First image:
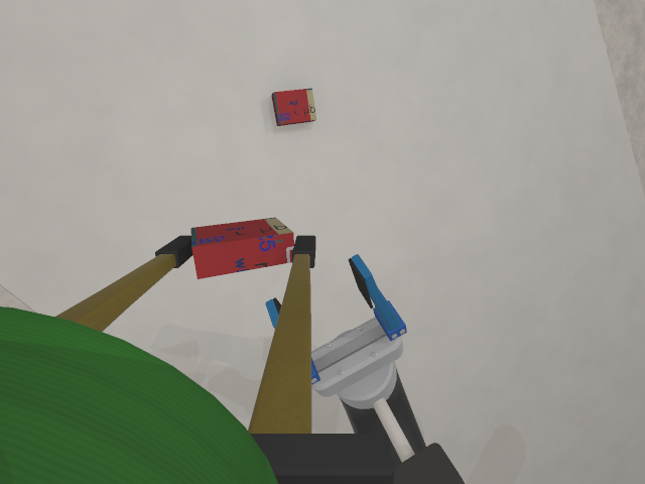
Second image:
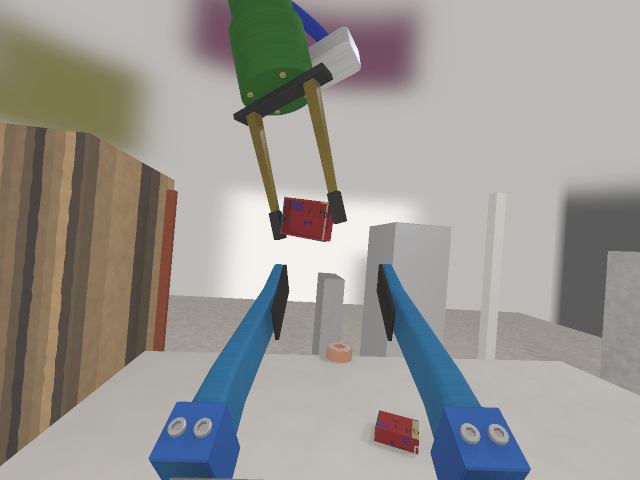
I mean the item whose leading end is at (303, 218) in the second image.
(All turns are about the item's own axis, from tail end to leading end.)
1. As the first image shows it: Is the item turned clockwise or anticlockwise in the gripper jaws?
Anticlockwise
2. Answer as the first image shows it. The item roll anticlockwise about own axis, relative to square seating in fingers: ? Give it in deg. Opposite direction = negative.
22
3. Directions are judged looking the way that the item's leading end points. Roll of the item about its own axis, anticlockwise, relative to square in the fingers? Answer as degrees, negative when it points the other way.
22
